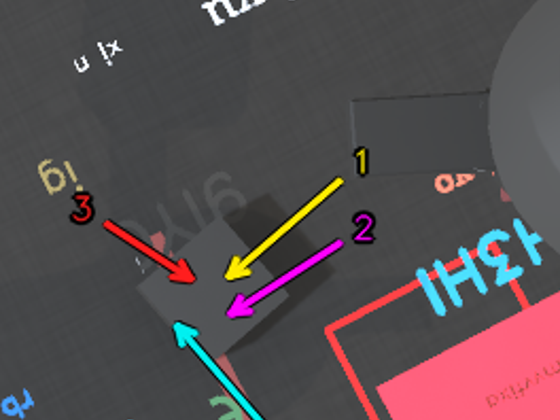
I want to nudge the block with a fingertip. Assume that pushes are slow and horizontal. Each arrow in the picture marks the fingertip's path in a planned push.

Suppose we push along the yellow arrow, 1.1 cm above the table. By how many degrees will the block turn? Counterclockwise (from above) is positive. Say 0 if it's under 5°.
0
